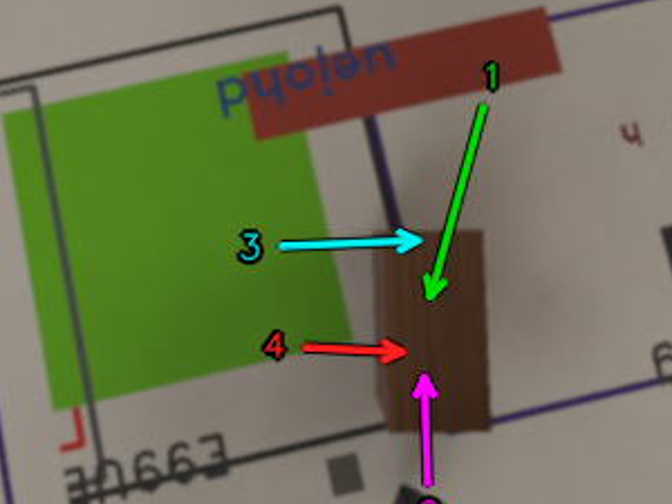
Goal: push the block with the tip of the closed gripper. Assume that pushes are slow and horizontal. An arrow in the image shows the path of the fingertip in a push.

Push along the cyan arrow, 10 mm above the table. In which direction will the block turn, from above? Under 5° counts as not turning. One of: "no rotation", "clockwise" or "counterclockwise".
clockwise
